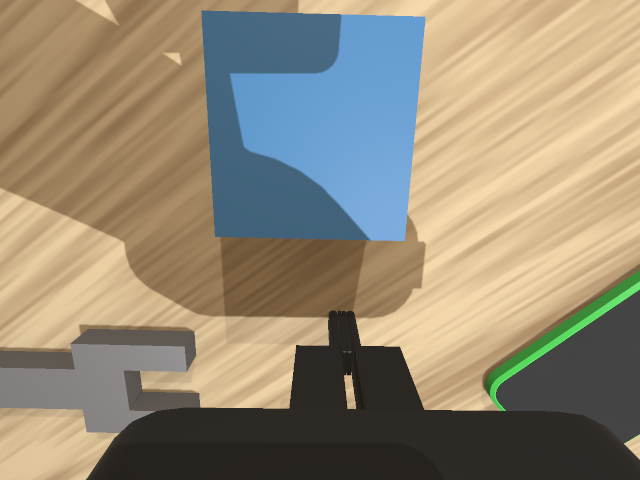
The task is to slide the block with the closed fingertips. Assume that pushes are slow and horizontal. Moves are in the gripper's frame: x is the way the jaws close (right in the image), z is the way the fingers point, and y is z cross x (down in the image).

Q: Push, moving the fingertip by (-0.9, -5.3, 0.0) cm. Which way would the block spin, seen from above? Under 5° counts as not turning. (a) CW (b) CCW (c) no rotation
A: c
